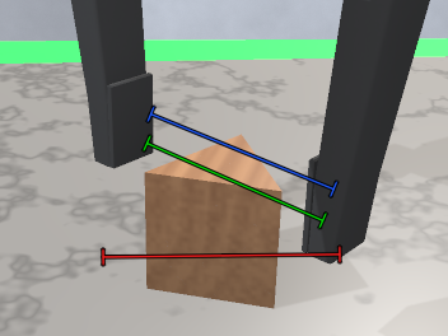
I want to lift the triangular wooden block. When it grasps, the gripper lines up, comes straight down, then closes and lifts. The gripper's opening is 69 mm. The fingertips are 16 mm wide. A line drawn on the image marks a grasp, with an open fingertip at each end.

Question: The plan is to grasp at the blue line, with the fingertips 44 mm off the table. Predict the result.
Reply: The fingers miss it, and close on air.
